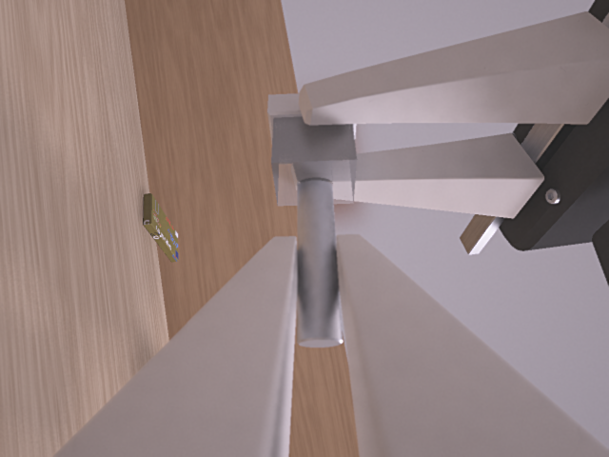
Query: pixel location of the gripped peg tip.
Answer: (314, 185)

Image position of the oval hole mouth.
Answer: (314, 184)

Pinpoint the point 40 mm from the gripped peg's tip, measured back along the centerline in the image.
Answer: (319, 329)

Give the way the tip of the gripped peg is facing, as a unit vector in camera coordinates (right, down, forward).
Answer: [-0.01, -0.81, 0.59]

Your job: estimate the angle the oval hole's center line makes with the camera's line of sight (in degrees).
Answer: 48°

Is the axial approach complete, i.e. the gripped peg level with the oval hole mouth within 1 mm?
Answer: yes

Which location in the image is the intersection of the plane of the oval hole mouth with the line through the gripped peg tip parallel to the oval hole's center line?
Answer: (314, 184)

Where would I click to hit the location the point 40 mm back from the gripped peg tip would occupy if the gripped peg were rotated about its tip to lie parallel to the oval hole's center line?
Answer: (319, 329)

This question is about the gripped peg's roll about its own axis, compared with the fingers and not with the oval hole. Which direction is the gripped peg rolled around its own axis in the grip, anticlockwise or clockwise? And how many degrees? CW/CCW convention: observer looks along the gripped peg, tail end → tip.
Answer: 0°

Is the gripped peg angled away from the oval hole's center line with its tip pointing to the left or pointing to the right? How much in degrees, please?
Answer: 0°

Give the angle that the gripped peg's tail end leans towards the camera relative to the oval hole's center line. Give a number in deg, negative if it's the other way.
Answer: 0

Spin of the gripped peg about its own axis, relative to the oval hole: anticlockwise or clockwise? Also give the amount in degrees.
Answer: 0°

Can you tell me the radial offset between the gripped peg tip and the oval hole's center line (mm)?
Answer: 0.0 mm
